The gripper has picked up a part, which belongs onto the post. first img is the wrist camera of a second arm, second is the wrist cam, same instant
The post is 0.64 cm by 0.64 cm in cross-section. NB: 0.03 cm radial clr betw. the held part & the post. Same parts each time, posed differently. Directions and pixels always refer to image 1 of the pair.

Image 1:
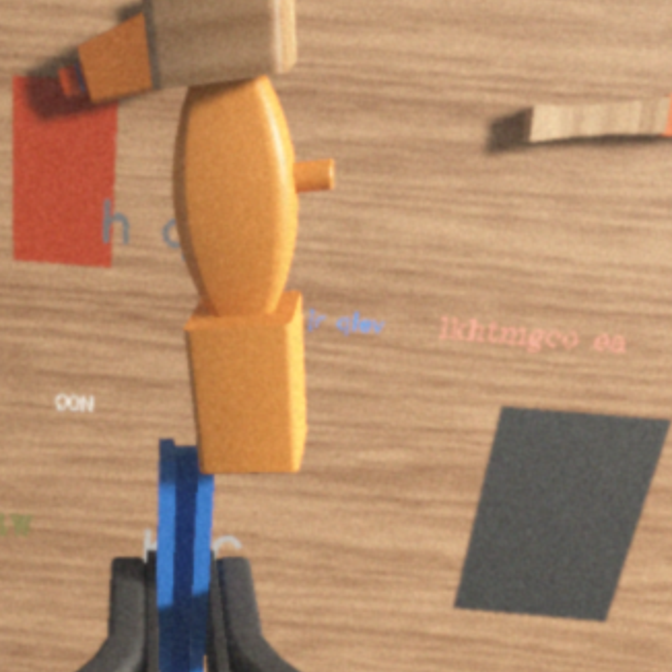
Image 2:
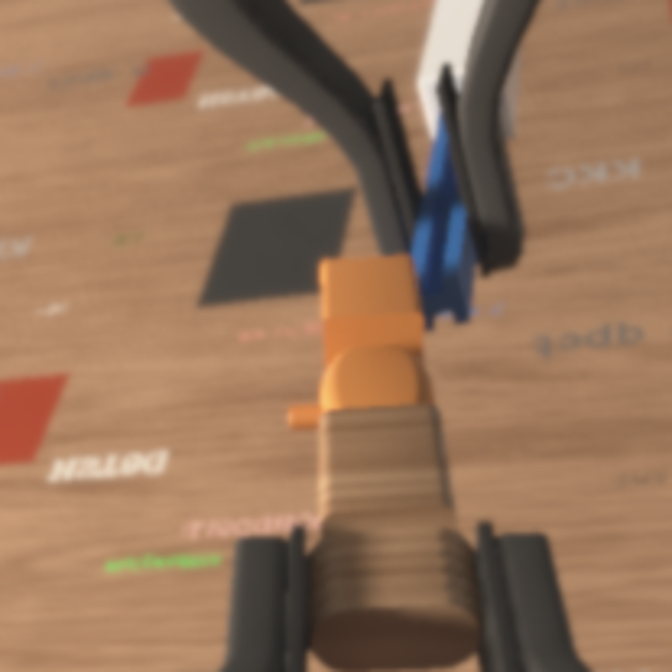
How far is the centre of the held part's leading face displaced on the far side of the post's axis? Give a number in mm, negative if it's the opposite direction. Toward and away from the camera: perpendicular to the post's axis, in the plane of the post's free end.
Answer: -2

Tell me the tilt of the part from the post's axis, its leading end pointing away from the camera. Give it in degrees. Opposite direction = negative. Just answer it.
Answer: +1.1

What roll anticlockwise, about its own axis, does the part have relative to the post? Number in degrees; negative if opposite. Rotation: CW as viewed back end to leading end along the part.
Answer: -13.4

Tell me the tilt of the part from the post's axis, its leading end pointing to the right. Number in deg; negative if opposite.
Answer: +8.3
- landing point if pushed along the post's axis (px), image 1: (253, 461)
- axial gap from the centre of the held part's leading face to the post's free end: 1 mm

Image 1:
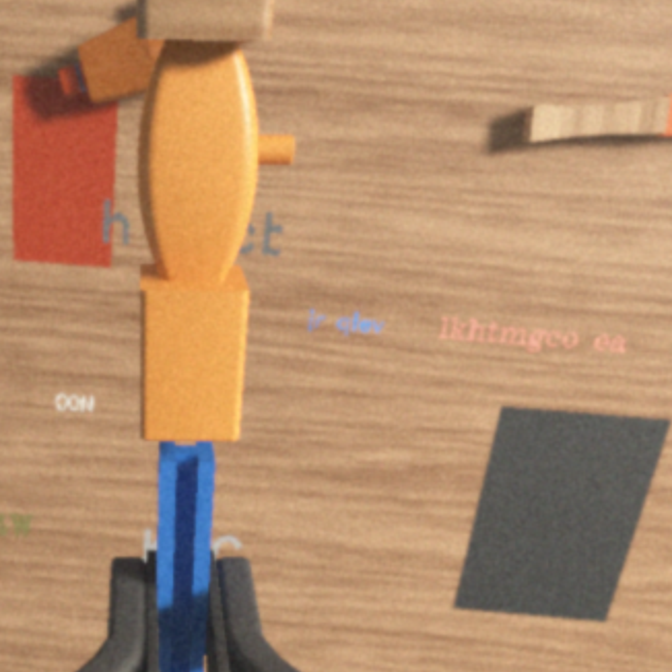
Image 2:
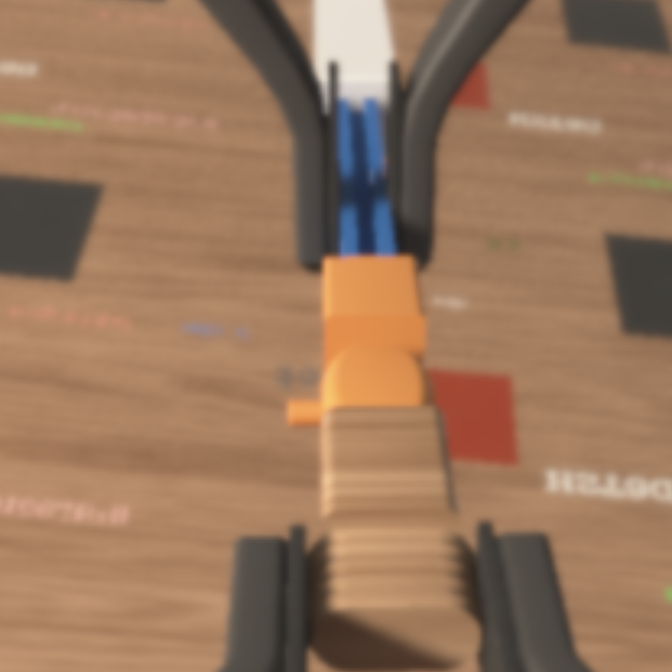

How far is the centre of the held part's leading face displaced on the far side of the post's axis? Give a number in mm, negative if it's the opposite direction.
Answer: 0

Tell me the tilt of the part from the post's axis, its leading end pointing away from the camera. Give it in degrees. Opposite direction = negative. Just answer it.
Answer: 0.0

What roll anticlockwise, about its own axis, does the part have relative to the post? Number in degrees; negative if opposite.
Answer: 0.0

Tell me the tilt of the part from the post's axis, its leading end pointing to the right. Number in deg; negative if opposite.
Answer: 0.0
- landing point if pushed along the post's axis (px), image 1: (186, 449)
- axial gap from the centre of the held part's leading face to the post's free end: 3 mm

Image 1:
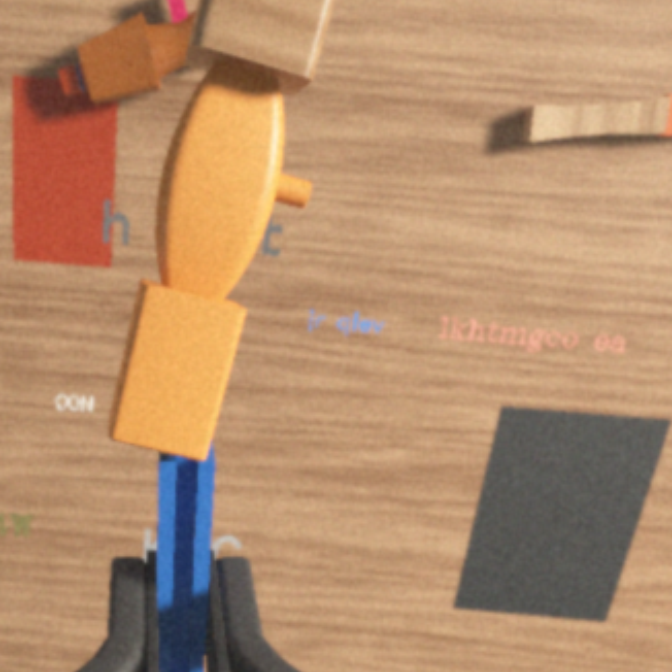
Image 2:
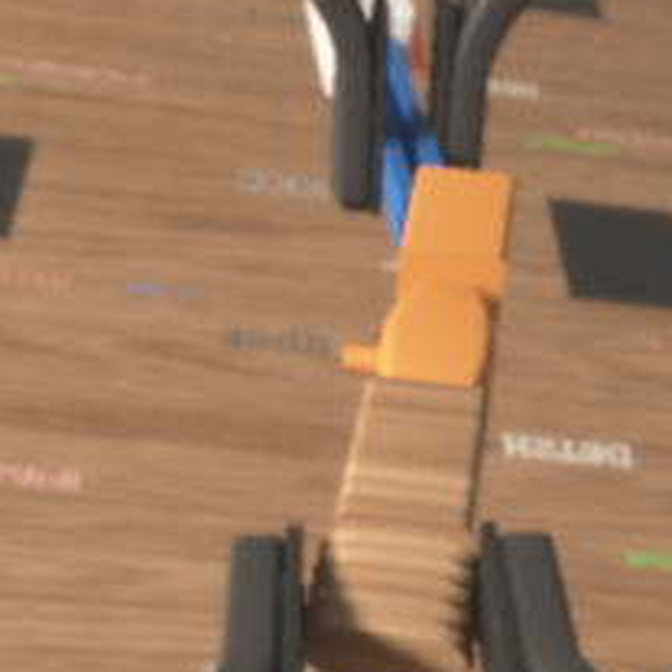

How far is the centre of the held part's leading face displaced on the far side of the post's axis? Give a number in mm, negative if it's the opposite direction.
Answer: -3

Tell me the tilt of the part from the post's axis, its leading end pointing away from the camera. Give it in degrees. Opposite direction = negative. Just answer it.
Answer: -12.0

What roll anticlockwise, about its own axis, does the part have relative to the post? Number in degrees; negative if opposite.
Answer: +0.5

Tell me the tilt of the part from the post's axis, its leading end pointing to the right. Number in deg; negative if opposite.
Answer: -12.8
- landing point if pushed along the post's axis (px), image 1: (154, 458)
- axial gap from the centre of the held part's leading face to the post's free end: 2 mm
